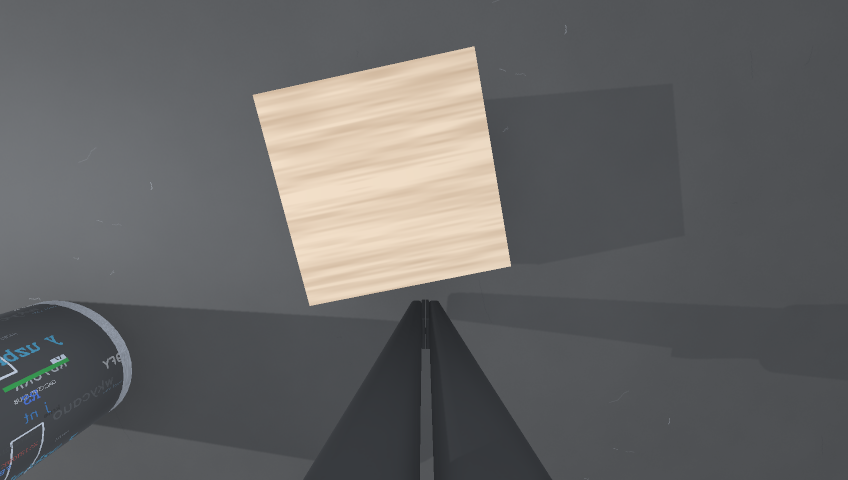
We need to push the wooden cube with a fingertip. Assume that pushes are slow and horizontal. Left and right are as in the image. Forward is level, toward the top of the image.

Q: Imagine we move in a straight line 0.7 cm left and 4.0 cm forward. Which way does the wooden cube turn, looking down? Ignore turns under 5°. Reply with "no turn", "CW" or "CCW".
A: no turn

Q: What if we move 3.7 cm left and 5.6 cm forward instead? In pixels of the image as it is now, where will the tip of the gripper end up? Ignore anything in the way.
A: [339, 189]

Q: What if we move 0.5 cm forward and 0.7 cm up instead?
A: [425, 307]

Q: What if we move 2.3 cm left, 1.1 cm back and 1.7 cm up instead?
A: [368, 353]

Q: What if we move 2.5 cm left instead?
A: [371, 312]
